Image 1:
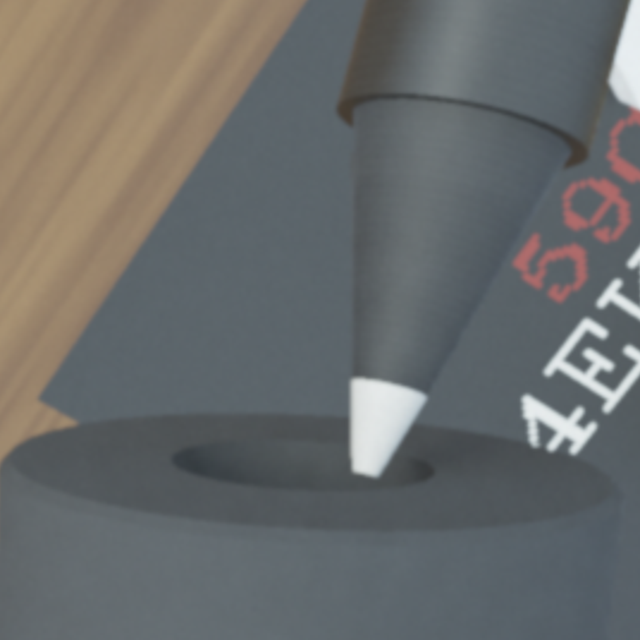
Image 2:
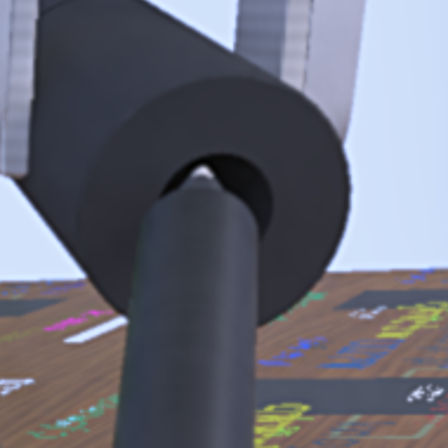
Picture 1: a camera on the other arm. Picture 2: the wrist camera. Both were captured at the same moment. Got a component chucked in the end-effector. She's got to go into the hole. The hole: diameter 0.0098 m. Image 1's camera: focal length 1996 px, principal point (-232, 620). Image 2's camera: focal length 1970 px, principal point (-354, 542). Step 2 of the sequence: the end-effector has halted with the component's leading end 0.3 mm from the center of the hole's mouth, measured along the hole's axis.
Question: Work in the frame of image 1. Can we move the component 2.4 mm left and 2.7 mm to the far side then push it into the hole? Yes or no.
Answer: No. Tilt the component's back end 11 deg left and 16 deg to the near side, pivoting on its leading end. Then make that move, and guide it straight in.

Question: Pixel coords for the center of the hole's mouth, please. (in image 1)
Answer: (300, 464)

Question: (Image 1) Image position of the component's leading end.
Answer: (365, 473)

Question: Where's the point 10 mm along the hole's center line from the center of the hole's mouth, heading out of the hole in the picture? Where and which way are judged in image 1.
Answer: (320, 197)

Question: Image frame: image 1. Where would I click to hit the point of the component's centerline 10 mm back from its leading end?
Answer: (439, 206)

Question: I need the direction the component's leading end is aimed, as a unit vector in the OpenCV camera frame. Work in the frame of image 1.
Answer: [-0.25, 0.97, 0.06]

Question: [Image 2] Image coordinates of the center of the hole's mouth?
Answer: (214, 210)

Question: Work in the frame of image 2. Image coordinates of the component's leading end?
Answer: (202, 172)

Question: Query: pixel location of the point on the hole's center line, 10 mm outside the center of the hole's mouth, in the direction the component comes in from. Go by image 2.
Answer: (248, 241)

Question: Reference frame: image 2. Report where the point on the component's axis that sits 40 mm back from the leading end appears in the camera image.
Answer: (184, 419)

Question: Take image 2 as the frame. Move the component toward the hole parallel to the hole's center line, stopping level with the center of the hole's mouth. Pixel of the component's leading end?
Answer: (201, 172)

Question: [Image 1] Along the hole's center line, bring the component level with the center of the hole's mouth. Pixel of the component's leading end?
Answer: (364, 481)
